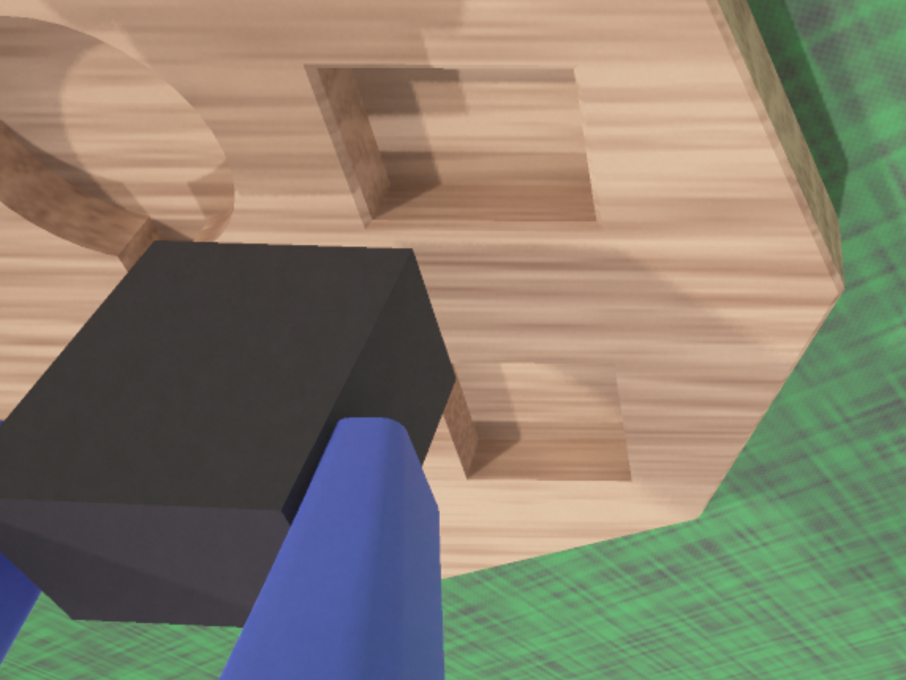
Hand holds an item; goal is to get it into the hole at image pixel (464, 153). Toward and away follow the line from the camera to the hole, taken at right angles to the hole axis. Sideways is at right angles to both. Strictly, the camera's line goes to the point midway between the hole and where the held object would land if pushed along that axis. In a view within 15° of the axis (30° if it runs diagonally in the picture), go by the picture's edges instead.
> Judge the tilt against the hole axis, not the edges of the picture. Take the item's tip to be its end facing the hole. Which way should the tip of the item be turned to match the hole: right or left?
Left
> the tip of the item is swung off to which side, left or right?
right
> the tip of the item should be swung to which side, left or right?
left
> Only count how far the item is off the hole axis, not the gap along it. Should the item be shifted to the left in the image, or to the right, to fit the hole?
It should be shifted to the right.
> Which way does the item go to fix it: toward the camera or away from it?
Toward the camera, 17 mm.
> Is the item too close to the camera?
No.
